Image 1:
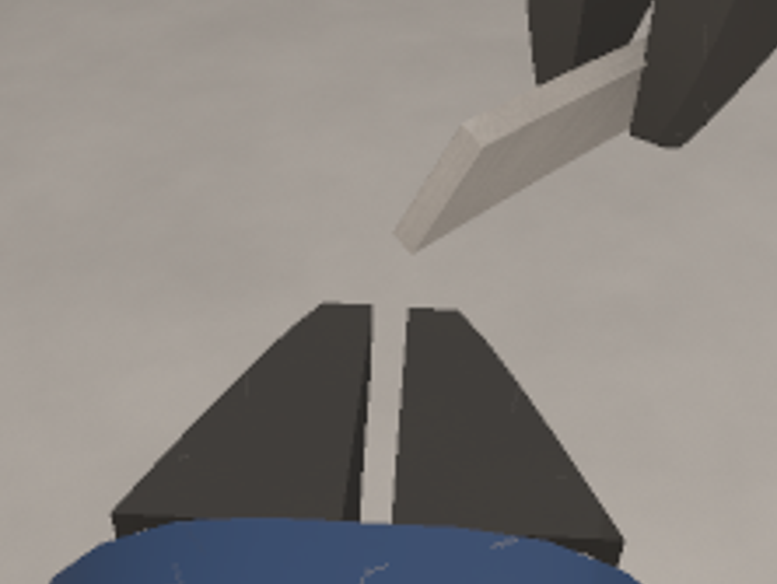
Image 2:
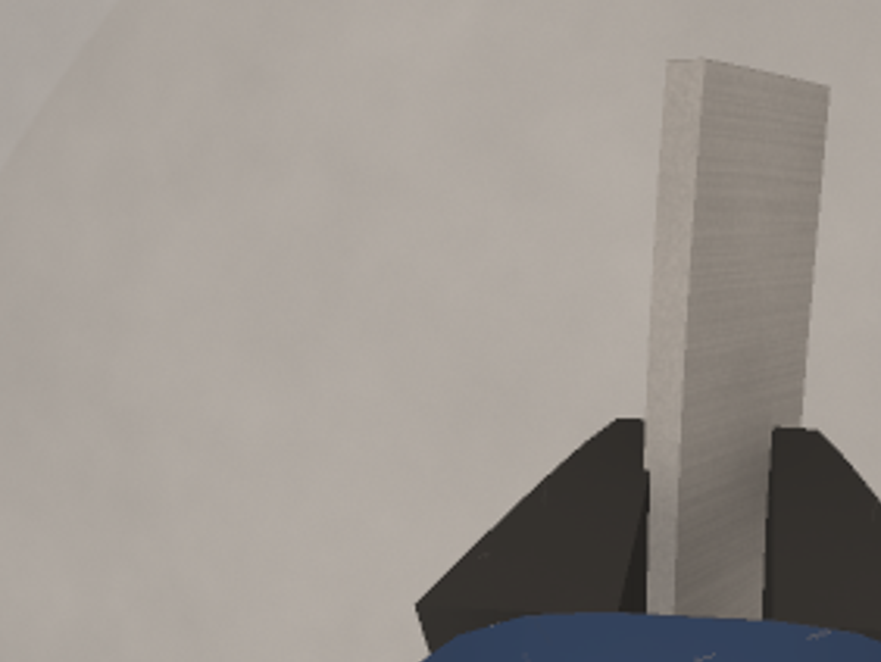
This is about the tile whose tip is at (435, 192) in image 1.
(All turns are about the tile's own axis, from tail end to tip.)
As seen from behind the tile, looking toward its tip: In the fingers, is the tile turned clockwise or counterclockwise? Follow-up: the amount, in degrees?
31.2° counterclockwise
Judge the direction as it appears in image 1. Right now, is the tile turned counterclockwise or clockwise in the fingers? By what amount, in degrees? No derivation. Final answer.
31.2° clockwise
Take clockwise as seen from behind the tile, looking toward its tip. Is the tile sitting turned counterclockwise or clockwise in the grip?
counterclockwise
